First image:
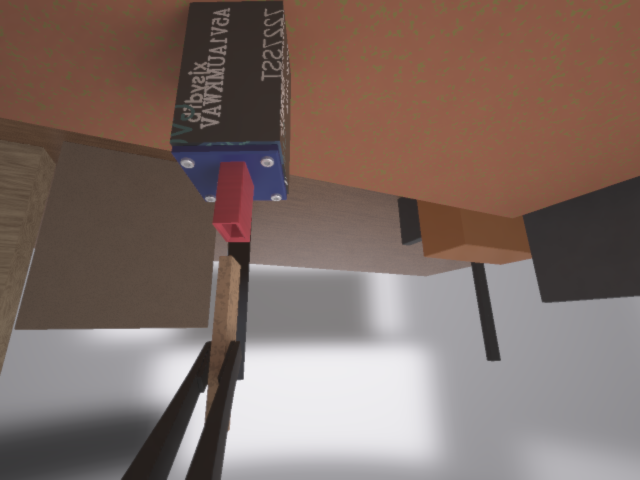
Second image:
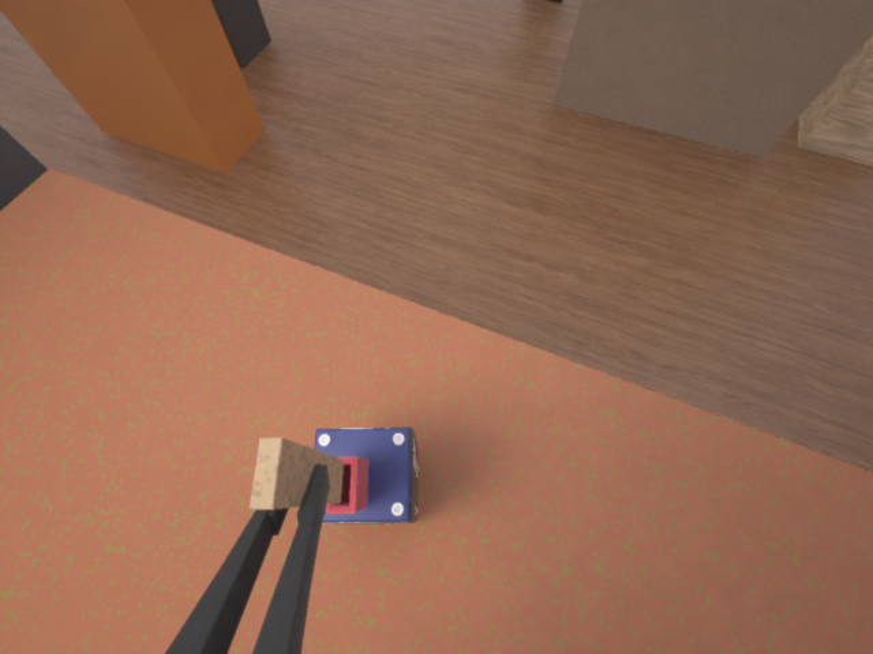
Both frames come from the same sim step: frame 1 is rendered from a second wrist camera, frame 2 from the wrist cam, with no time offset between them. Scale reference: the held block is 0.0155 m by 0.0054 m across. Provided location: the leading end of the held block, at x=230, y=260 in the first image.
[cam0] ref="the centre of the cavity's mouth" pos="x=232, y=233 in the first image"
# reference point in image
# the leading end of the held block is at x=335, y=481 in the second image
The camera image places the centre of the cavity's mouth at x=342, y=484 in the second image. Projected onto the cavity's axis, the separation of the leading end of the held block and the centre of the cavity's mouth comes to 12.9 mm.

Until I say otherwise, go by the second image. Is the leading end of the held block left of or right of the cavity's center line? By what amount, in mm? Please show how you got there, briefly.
Tip at x=335, y=481, cavity at x=342, y=484
Gap along the axis ≈ 12.9 mm
Pushed straight in, it lands at x=342, y=480
Its miss has a component of 0.1 px right
Scale that way ≈ 2.41 px/mm
Offset = 0.1 / 2.41 = 0.0 mm
So: 0.0 mm
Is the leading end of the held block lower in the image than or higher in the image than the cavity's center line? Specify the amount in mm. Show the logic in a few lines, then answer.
Tip at x=335, y=481, cavity at x=342, y=484
Gap along the axis ≈ 12.9 mm
Pushed straight in, it lands at x=342, y=480
Its miss has a component of 4.0 px up in the image
Scale that way ≈ 2.59 px/mm
Offset = 4.0 / 2.59 = 1.5 mm
So: 1.5 mm higher
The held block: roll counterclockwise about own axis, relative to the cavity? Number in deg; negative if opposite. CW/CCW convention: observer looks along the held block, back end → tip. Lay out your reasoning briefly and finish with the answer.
Across its tip, its midline runs from x=333, y=502 to x=337, y=459
Matched to the cavity, that would run from x=333, y=502 to x=336, y=459
So it's rolled about 1° clockwise
So: -1
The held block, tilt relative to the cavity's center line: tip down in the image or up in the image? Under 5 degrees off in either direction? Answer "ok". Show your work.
Tip at x=335, y=481
50 mm back along its center line: x=291, y=475
If it were straight, that would be at x=293, y=483
The difference has a component of 7.6 px up in the image
At about 3.99 px/mm, that's 7.6 / 3.99 = 1.9 mm
Its back end leans asin(1.9 / 50) = 2° that way, so its tip points down in the image
So: ok
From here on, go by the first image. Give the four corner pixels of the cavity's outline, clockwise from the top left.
x=220, y=225, x=234, y=225, x=243, y=239, x=230, y=240
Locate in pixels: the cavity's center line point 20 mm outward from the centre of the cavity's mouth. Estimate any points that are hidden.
x=228, y=275
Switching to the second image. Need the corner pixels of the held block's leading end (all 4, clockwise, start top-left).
x=330, y=459, x=344, y=459, x=340, y=502, x=326, y=502
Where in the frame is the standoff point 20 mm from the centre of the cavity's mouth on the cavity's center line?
x=330, y=485
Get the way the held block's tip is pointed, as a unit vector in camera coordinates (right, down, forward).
[0.02, 0.38, 0.93]
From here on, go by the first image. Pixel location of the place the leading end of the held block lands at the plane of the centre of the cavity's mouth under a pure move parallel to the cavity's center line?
x=233, y=234
